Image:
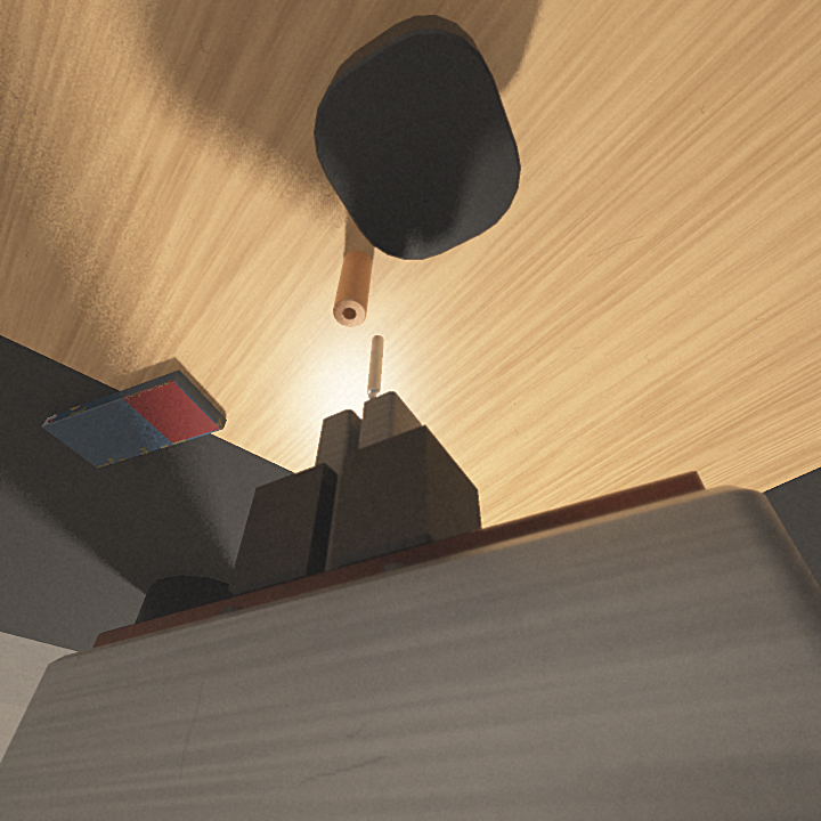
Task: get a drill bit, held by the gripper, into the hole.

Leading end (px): (378, 339)
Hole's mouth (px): (349, 313)
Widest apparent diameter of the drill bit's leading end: 12 px
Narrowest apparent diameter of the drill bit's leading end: 10 px
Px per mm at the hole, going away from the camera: 2.8
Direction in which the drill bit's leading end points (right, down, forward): [0.00, -0.70, 0.71]
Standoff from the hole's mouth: 4.5 mm
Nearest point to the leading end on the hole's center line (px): (348, 322)
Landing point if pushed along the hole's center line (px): (378, 330)

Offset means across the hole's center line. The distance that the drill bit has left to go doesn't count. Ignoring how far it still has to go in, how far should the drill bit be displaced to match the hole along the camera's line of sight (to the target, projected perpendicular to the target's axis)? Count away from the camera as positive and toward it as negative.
-4.6 mm
